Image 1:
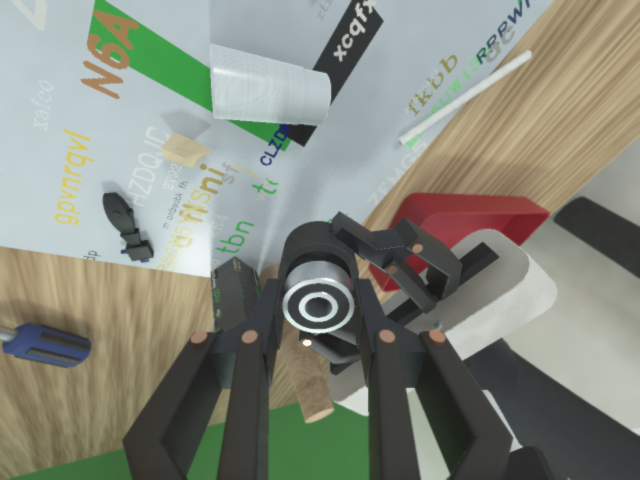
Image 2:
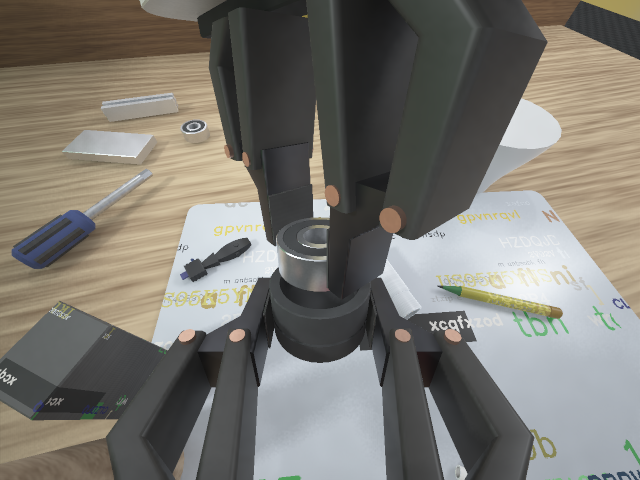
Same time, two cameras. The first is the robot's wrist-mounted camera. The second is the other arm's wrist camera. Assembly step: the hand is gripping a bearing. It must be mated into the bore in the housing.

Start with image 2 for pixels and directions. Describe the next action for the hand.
It's lined up and straight, so push it straight in.

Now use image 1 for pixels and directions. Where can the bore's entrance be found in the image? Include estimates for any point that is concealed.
(318, 278)

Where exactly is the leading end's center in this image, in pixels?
(318, 288)

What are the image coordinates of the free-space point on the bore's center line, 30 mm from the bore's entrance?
(318, 329)

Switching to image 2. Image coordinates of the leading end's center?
(319, 263)

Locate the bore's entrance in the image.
(320, 279)

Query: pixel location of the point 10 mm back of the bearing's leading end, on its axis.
(319, 240)

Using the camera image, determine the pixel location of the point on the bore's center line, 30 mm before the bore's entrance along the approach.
(320, 205)

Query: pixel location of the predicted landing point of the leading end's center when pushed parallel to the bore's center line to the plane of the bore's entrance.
(319, 279)

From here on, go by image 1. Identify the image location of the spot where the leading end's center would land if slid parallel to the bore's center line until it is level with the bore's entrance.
(318, 278)

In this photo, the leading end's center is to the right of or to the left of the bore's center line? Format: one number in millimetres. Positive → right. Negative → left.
-0.1
